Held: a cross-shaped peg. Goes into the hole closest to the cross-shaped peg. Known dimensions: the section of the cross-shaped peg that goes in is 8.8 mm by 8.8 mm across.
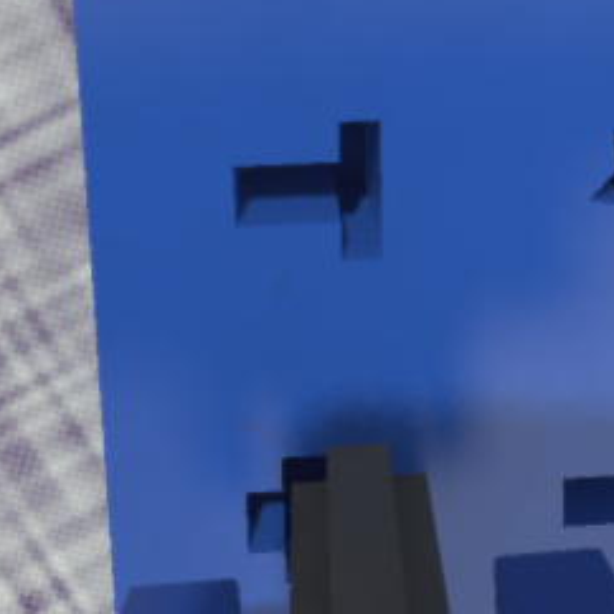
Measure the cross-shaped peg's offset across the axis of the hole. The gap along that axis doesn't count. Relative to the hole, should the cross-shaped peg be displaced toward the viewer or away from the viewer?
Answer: Away from the viewer
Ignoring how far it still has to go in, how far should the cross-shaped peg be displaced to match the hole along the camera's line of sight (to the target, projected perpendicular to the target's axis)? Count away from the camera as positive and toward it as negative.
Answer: +1.1 mm
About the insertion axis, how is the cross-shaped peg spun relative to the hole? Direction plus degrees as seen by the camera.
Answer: CCW 3°
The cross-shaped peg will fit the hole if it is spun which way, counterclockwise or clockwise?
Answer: clockwise
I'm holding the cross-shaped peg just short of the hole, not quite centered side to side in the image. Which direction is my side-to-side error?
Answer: Rightward.
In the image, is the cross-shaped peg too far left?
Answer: No
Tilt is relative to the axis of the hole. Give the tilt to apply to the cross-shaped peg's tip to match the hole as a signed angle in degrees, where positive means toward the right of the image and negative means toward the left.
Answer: -2°
